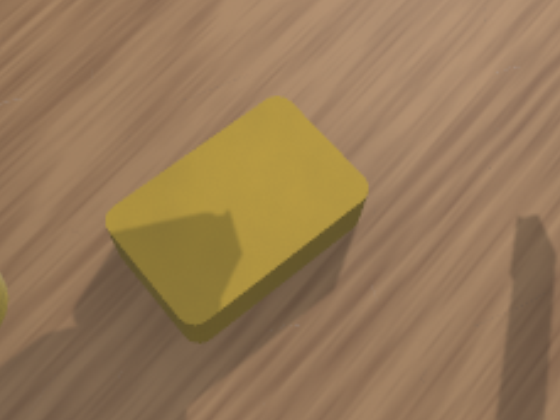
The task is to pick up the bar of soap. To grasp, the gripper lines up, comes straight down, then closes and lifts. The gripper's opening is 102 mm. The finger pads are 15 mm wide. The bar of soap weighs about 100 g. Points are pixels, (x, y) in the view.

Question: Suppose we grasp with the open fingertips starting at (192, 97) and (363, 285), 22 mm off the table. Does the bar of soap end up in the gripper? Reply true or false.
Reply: true
